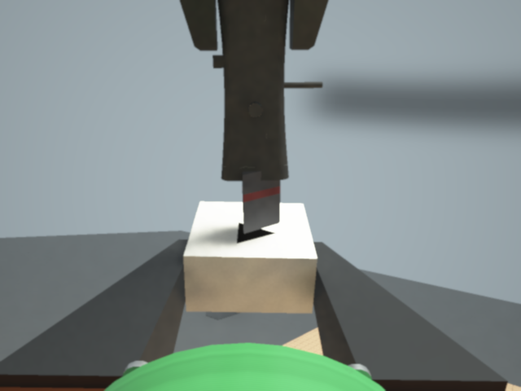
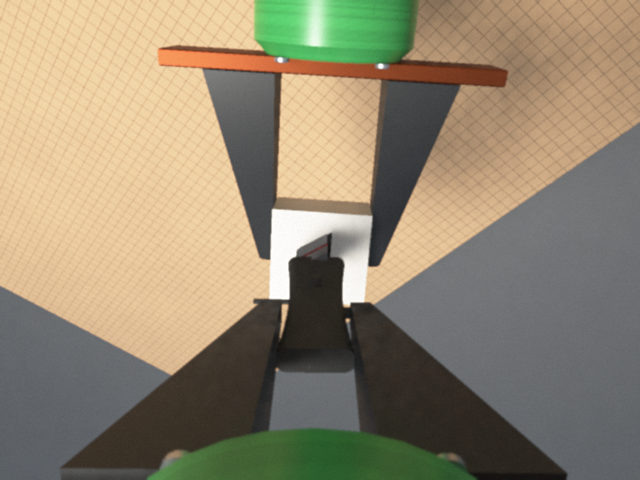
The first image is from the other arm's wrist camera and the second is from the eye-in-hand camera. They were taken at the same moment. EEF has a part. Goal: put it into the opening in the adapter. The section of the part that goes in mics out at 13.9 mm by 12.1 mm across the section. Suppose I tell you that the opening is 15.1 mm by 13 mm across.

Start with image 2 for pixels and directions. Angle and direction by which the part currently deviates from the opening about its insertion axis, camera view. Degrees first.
3° counterclockwise
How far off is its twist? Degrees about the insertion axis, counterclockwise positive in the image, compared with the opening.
+3
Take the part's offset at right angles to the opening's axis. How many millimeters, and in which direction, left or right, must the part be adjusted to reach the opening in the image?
1.6 mm, right
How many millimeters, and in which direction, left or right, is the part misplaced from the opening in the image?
1.6 mm, left
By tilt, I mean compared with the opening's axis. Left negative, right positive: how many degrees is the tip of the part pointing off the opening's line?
-2°
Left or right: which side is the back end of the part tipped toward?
Right
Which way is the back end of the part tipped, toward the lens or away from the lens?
Away from the lens
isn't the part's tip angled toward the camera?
yes
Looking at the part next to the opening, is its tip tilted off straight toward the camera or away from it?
Its tip is tilted off toward the camera.
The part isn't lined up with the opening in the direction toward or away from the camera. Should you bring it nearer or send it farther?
Farther
